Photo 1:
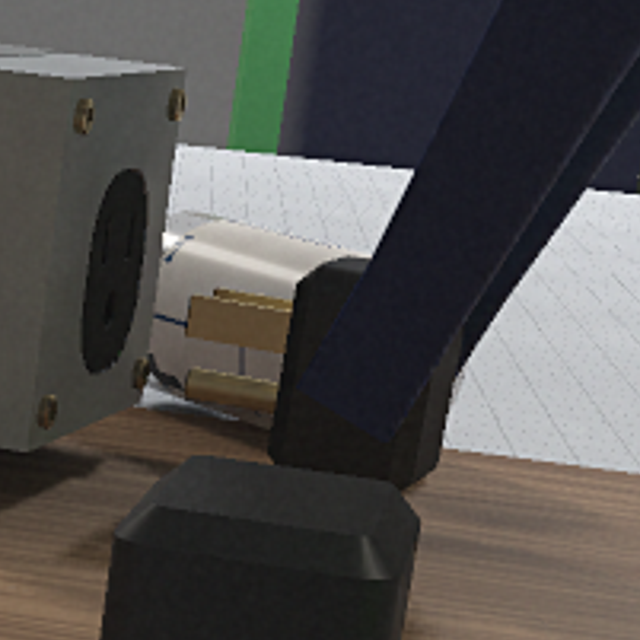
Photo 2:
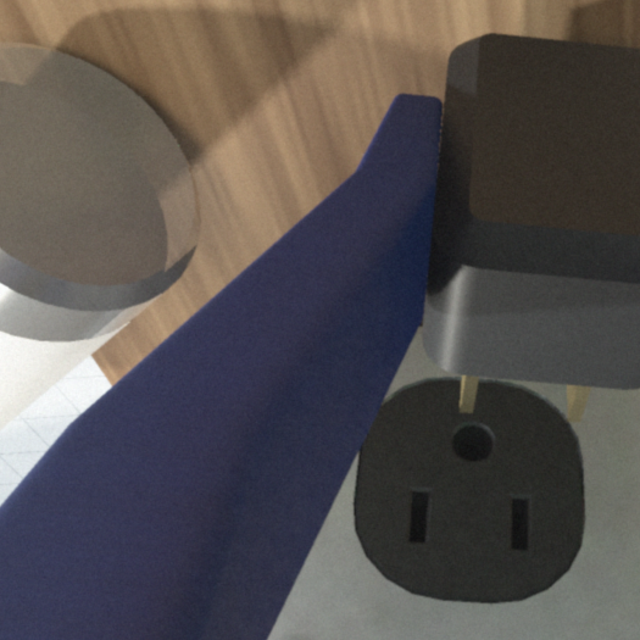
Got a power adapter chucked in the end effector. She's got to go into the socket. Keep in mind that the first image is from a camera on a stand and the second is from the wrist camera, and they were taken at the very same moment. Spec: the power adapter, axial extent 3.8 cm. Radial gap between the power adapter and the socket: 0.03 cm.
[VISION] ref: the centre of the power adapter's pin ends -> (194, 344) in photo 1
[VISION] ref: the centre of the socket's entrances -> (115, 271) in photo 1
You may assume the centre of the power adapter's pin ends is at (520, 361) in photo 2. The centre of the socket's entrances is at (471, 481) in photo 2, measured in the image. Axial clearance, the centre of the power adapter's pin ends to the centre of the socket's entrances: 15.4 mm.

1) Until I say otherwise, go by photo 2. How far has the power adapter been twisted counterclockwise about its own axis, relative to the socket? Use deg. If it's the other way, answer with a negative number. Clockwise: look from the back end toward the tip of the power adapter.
-1

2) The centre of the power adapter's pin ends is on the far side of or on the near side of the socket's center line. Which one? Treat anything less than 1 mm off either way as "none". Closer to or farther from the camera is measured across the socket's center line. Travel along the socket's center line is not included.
Far side

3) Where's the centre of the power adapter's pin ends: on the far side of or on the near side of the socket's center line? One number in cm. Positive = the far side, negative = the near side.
0.9

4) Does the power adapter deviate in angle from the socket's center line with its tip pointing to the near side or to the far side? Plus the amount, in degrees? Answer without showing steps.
Near side, 1 degree

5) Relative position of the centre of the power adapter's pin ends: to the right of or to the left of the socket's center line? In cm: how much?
Right, 0.3 cm

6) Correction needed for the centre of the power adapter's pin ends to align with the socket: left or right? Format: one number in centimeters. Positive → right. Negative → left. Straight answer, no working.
-0.3
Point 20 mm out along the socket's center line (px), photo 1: (239, 290)
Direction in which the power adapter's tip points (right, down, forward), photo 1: [-0.91, -0.23, 0.36]
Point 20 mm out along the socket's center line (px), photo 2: (486, 397)
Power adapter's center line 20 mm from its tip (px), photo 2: (544, 254)
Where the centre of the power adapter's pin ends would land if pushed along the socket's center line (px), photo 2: (506, 426)
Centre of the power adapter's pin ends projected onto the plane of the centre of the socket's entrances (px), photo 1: (99, 329)
